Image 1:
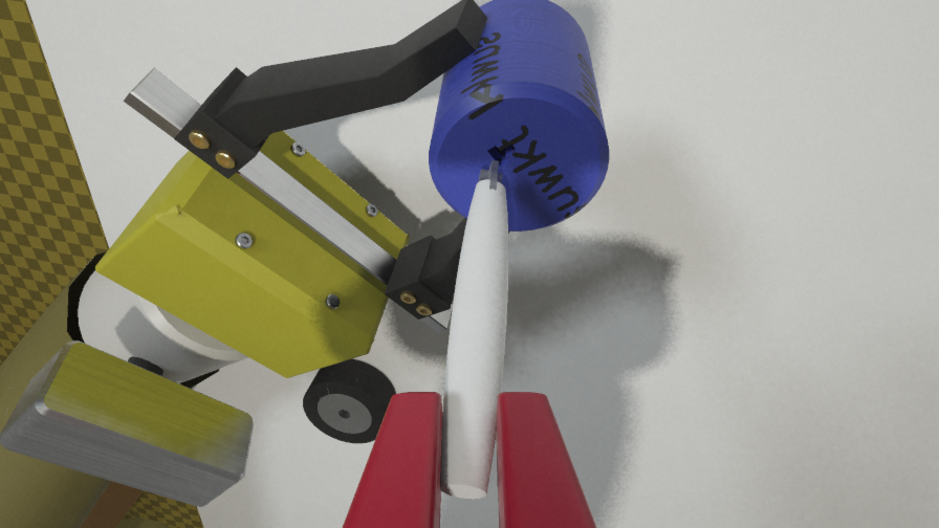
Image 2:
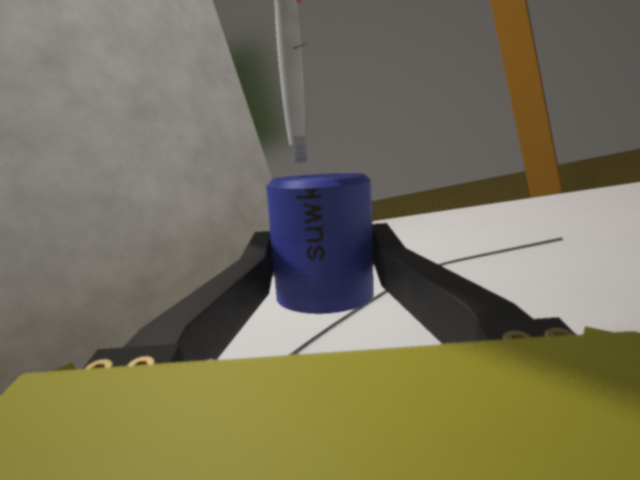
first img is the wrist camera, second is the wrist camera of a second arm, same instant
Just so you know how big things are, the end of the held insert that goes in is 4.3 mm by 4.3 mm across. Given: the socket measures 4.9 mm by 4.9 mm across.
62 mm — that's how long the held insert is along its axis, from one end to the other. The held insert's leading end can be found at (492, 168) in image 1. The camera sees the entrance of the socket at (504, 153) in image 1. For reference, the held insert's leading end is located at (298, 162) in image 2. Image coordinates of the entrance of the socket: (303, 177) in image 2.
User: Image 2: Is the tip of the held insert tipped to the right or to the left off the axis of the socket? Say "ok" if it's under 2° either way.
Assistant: ok
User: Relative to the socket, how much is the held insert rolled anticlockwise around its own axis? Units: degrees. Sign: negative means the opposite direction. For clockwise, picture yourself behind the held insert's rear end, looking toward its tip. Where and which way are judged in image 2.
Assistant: 40
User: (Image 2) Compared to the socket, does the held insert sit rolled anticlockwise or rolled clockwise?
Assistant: anticlockwise
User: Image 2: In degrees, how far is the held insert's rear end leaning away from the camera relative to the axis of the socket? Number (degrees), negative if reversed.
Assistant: -1
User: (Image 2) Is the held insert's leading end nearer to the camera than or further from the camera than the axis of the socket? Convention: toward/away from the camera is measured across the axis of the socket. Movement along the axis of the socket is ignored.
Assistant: nearer
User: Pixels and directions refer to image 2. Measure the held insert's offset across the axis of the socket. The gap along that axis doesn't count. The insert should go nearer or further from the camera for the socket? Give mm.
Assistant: Further, 1.6 mm.
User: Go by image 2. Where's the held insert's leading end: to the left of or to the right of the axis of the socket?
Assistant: left
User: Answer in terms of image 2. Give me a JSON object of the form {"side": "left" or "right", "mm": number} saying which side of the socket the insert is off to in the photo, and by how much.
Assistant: {"side": "left", "mm": 1.5}
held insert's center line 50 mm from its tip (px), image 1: (472, 397)
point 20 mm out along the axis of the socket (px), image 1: (502, 219)
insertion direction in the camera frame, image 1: [0.06, -0.72, 0.69]
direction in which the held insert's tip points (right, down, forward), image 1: [0.08, -0.72, 0.69]
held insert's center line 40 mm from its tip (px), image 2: (288, 36)
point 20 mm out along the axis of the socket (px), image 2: (299, 118)
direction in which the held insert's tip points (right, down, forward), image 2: [0.07, 0.96, 0.25]
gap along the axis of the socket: 5.3 mm
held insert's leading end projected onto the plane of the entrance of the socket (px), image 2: (299, 178)
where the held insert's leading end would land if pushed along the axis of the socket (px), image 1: (493, 153)
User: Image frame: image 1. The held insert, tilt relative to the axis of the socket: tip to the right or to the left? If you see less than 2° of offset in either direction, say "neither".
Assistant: neither
